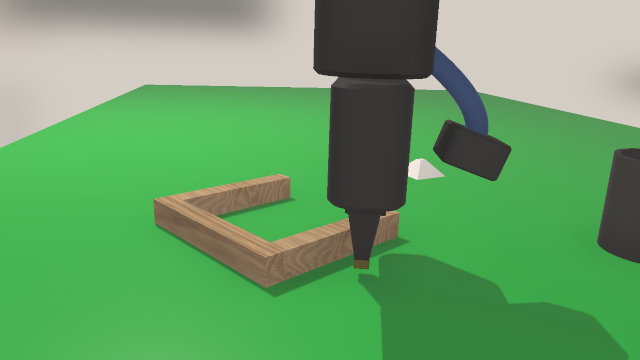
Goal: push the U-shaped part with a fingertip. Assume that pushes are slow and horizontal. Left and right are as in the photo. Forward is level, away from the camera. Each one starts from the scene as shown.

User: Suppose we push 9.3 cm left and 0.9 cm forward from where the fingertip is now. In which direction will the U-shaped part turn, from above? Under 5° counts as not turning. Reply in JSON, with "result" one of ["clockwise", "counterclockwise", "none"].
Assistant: {"result": "clockwise"}

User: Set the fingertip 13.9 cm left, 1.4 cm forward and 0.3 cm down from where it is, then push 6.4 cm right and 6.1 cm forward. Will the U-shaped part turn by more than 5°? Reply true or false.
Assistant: false

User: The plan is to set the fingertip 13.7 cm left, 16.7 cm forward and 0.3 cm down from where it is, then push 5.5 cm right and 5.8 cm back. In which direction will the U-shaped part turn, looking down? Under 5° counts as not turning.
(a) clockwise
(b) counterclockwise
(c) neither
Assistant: a

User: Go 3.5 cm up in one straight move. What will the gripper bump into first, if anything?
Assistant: Nothing

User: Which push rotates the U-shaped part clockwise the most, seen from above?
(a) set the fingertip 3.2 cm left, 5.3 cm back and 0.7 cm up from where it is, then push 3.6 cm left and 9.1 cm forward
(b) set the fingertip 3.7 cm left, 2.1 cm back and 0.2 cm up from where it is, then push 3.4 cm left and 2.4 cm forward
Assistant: (b)

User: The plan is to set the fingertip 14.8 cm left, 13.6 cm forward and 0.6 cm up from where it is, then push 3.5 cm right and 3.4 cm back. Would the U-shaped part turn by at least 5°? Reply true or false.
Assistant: false

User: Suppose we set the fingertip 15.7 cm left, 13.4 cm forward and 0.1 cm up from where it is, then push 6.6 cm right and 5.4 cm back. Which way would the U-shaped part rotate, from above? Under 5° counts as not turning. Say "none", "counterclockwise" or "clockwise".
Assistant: none

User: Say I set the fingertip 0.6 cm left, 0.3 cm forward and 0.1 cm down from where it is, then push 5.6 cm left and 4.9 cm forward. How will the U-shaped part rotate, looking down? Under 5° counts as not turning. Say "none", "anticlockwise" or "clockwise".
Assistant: none

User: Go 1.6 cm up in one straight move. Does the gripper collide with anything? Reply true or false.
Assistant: false
